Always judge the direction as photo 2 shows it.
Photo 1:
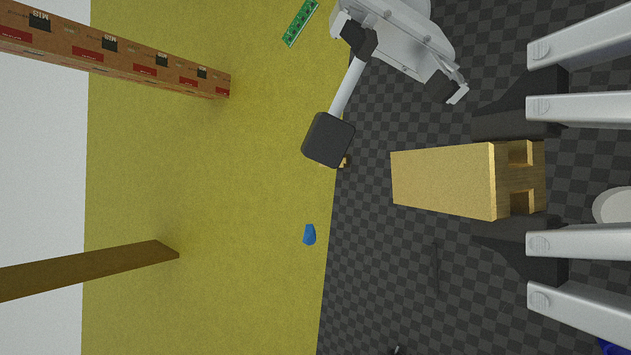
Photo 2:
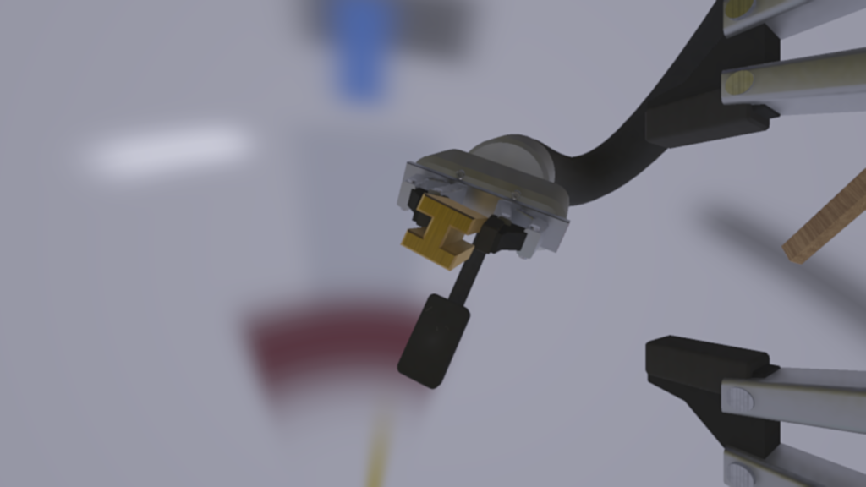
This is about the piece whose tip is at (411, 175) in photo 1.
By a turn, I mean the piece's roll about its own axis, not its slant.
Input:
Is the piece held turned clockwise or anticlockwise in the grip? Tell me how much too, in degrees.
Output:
Clockwise, 5°

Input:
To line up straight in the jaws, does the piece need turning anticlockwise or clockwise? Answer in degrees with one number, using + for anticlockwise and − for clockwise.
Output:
5
